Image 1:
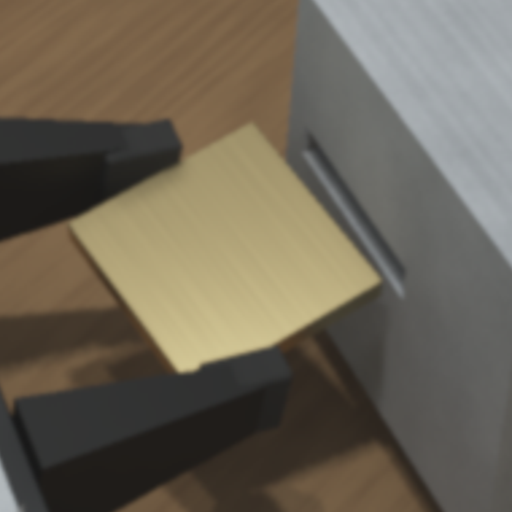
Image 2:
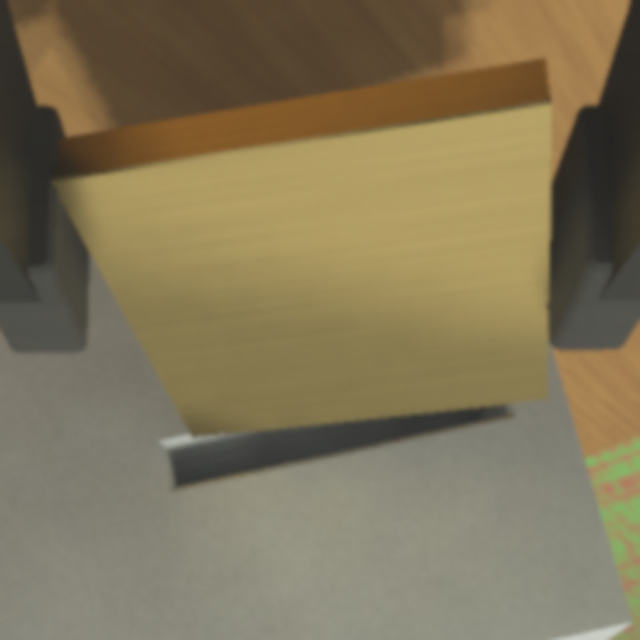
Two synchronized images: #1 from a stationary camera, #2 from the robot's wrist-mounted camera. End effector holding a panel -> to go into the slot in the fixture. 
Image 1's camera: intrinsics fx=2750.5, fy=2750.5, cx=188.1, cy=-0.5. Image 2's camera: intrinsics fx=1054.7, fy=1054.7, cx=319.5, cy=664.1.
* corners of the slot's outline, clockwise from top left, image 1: (305, 129), (403, 270), (400, 292), (303, 151)
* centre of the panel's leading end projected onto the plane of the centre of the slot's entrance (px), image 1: (345, 200)

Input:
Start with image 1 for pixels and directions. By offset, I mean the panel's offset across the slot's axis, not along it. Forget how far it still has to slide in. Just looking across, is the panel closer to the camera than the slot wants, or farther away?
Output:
farther away
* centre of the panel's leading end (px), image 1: (316, 206)
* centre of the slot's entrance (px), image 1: (352, 208)
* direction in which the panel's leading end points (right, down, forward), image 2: [0.19, 0.35, 0.92]

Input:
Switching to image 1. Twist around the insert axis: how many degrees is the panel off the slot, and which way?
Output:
12°, clockwise

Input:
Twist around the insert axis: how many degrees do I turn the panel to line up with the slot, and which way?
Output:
12°, counterclockwise

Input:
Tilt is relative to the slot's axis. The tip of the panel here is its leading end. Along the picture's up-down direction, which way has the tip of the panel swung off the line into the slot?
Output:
Upward

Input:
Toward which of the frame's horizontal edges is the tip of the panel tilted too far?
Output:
Toward the top edge
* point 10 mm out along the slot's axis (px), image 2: (341, 393)
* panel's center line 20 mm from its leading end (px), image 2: (333, 283)
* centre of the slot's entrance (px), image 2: (338, 429)
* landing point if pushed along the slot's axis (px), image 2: (361, 421)
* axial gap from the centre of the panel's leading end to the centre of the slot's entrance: 6 mm
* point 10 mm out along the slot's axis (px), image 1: (300, 220)
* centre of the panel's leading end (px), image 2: (364, 402)

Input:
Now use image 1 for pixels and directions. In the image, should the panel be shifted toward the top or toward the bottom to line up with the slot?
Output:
Toward the bottom

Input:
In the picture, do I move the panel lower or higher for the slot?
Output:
Move it lower in the picture.
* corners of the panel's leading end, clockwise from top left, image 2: (194, 403), (543, 363), (547, 400), (192, 438)

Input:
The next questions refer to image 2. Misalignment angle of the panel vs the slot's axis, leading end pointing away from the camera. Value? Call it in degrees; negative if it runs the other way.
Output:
-9
